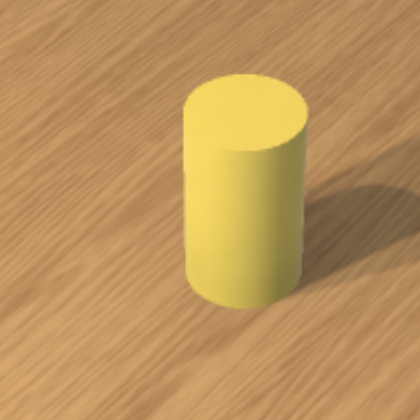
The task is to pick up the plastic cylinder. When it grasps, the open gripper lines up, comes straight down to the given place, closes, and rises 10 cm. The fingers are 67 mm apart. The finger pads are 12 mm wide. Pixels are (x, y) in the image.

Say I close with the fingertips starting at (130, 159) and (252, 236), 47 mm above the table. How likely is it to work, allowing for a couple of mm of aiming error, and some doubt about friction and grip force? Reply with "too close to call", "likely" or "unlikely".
unlikely
